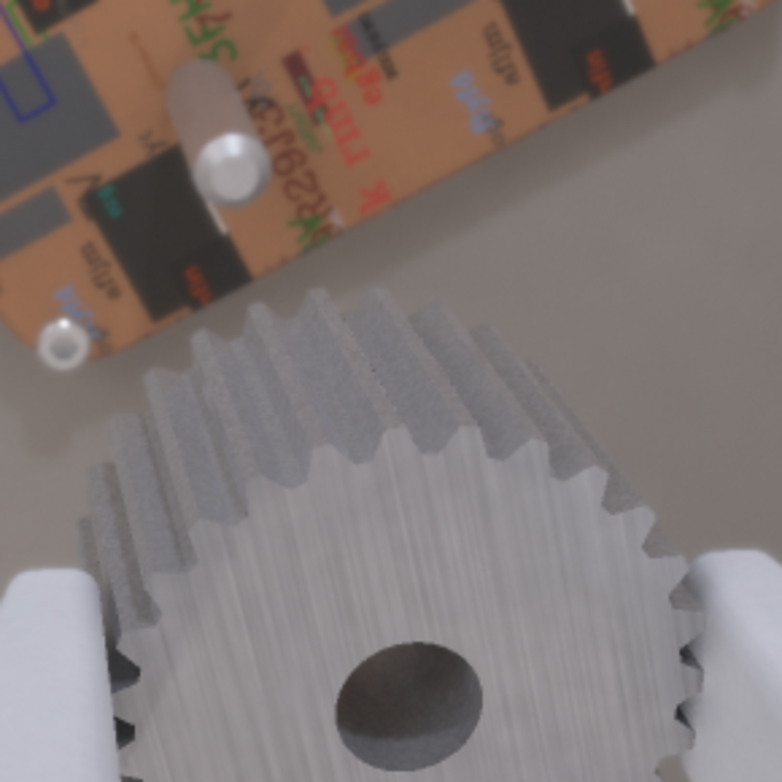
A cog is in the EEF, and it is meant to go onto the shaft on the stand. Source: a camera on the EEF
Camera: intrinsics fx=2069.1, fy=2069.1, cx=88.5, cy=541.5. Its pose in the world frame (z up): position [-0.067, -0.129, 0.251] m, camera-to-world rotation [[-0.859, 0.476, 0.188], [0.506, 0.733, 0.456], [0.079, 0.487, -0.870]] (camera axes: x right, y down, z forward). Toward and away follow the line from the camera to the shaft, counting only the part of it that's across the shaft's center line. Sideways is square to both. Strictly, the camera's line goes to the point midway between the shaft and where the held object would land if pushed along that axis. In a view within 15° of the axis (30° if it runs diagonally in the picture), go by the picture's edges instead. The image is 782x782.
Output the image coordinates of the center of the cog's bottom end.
[332, 533]
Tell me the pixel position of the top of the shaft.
[234, 177]
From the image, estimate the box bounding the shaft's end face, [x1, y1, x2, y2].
[211, 154, 258, 199]
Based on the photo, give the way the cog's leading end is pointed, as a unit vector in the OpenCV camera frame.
[-0.08, -0.43, 0.90]
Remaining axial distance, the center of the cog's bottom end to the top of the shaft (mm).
90 mm
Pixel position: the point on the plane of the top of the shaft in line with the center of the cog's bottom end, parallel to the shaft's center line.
[177, 121]
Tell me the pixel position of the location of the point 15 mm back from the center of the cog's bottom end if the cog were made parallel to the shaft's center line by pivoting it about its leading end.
[376, 651]
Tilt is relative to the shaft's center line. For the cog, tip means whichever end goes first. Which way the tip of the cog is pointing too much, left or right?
It points too much to the left.
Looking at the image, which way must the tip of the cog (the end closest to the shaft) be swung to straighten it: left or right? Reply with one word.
right
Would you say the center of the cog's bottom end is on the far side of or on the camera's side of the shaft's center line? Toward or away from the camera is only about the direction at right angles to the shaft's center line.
Camera's side
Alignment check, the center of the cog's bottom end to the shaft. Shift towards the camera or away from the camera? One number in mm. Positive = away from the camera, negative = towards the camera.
8
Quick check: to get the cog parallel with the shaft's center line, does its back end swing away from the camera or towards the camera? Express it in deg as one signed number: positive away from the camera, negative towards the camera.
3
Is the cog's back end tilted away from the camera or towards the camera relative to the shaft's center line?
Towards
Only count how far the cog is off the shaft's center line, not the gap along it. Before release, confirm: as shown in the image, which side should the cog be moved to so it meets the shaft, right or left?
Right
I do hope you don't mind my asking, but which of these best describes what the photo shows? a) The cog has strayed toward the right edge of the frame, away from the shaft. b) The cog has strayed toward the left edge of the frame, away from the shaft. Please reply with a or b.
b
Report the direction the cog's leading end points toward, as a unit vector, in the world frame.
[0.03, 0.05, -1.00]
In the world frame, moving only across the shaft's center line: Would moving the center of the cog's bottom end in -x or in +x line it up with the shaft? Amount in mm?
2 mm -x
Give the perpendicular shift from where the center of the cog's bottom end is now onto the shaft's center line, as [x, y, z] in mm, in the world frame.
[-2.2, 8.6, 0.0]
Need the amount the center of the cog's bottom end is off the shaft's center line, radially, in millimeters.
9
